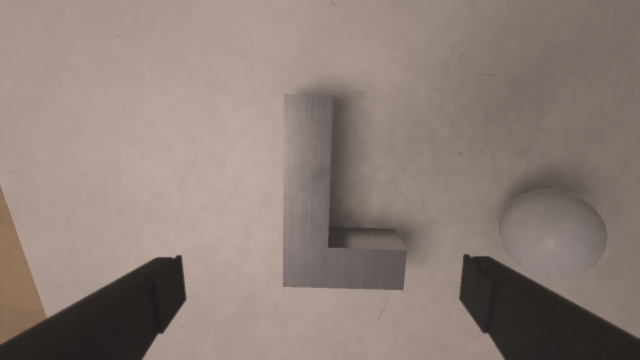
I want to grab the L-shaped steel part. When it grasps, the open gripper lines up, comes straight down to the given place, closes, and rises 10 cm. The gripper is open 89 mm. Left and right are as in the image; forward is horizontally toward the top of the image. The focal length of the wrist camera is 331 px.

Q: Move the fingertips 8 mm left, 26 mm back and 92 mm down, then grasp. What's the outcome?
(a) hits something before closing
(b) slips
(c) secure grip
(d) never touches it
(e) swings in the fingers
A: a
